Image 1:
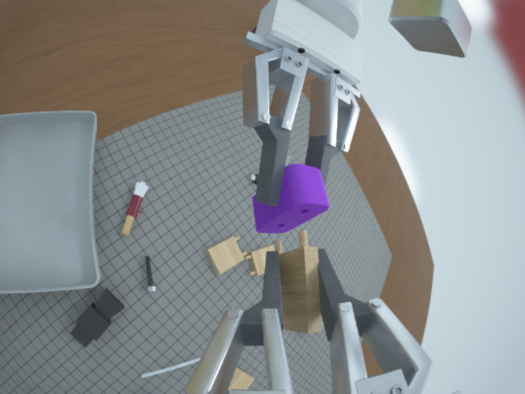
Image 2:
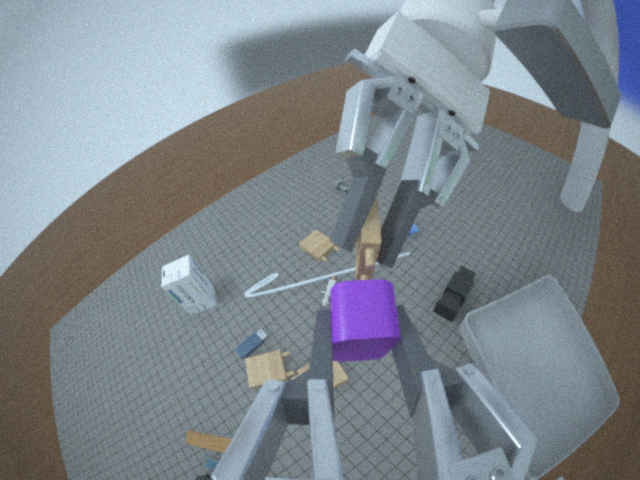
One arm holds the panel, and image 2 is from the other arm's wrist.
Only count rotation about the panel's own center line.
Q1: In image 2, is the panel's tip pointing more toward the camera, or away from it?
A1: toward
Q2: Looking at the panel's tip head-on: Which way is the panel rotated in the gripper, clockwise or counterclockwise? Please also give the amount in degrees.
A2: counterclockwise, 31 degrees
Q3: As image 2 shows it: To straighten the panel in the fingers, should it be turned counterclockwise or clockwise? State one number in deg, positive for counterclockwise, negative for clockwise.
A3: -31
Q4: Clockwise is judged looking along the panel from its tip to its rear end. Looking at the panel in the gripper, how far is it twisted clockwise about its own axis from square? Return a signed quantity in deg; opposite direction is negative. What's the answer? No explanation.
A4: -31
